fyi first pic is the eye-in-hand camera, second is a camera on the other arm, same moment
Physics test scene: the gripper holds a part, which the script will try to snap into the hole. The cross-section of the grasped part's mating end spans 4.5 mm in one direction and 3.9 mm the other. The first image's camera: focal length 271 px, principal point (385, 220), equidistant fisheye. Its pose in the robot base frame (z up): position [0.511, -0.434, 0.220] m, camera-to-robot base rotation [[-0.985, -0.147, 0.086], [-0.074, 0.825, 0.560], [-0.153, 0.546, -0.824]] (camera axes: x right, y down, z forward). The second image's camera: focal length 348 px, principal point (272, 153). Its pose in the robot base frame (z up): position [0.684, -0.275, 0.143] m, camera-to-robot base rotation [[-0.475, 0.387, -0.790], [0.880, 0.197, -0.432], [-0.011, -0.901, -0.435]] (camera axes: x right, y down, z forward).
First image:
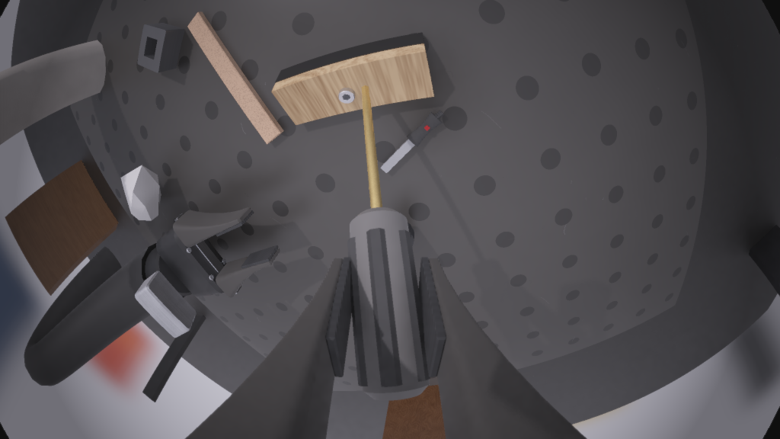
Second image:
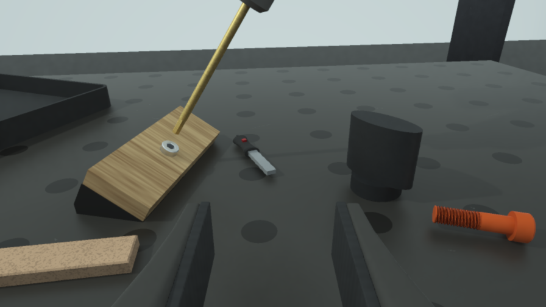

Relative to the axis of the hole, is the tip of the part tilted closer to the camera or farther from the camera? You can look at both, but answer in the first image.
farther
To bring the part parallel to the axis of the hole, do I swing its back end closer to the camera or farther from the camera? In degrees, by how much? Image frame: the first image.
farther, 3°
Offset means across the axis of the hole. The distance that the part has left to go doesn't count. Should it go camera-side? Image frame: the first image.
No.
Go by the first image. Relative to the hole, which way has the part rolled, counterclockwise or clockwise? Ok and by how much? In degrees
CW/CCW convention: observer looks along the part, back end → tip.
Unclear from this view: somewhere between 26° clockwise and 7° counterclockwise. I'd look again from closer, or from another side.
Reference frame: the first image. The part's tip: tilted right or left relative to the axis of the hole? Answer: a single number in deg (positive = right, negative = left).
-7
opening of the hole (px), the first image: (346, 97)
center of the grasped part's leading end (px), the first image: (365, 88)
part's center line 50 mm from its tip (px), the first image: (371, 153)
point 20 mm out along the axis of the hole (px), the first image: (342, 120)
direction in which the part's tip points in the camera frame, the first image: [-0.10, -0.89, 0.45]
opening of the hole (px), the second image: (170, 145)
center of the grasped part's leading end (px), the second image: (175, 132)
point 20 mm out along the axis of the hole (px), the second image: (185, 118)
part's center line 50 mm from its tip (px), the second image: (216, 59)
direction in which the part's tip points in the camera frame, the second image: [-0.54, 0.77, 0.35]
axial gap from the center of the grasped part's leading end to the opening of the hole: 0.4 mm
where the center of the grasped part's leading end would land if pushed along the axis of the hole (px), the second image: (175, 133)
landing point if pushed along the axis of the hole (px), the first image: (365, 87)
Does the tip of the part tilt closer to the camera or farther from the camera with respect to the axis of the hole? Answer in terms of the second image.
closer
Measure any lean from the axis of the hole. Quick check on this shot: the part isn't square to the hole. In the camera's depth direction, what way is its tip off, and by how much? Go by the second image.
Toward the camera, 7°
